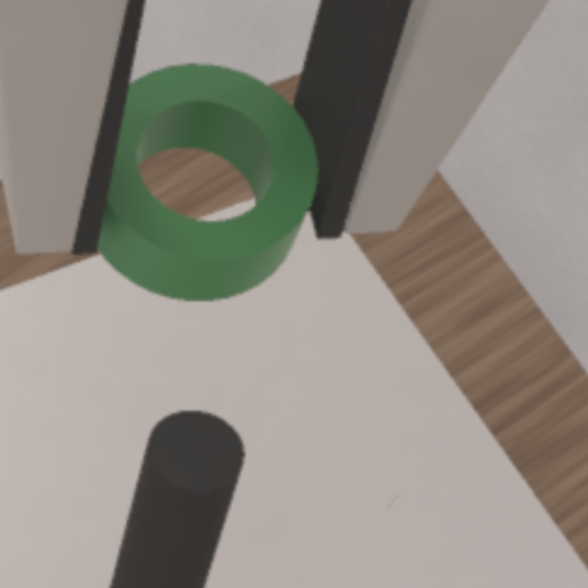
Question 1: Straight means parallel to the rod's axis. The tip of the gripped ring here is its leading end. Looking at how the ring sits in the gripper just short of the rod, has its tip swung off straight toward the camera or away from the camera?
Its tip has swung 8° away from the camera.
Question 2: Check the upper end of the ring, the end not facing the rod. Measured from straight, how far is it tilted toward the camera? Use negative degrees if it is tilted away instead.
8°
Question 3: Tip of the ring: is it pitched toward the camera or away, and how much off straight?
Away, 8°
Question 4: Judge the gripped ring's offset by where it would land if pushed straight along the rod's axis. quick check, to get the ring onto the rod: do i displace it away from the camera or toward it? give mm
toward the camera, 9.3 mm
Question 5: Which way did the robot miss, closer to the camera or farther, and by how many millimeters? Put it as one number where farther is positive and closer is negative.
+9.3 mm
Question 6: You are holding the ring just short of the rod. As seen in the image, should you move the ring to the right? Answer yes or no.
Yes
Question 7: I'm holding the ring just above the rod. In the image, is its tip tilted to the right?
No
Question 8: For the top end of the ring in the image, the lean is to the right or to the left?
right
